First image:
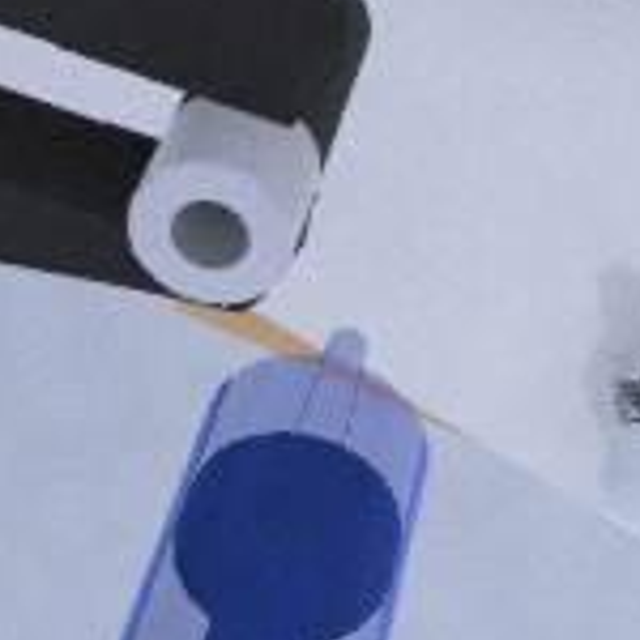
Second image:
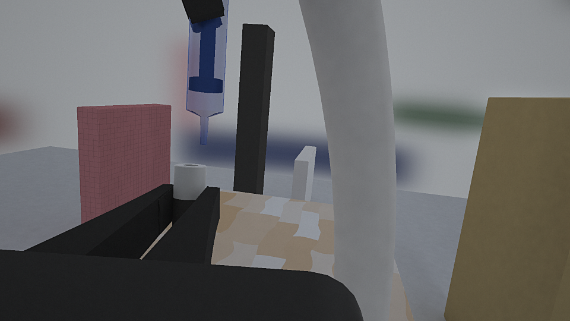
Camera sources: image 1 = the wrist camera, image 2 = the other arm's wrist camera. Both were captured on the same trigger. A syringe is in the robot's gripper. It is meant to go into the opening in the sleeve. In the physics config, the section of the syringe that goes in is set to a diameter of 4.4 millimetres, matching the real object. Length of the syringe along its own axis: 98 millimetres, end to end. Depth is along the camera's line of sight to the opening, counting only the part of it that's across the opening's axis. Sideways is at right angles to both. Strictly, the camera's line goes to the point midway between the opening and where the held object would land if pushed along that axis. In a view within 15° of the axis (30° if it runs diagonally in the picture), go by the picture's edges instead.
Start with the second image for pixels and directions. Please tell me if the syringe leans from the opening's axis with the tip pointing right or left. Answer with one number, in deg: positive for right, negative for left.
0
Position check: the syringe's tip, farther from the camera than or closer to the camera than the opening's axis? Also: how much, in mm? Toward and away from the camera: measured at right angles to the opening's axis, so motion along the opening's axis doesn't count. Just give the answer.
13.8 mm farther
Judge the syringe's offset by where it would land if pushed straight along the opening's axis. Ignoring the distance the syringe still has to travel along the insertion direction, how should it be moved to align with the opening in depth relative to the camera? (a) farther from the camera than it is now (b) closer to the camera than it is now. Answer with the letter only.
b
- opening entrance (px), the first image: (209, 235)
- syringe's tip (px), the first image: (348, 343)
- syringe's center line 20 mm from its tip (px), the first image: (312, 463)
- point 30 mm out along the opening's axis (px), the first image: (137, 405)
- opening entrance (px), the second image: (190, 165)
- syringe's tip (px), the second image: (203, 144)
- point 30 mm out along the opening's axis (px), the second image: (193, 103)
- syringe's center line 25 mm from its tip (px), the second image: (205, 97)
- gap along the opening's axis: 9.7 mm
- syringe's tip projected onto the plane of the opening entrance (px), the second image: (202, 162)
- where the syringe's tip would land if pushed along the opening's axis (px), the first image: (364, 292)
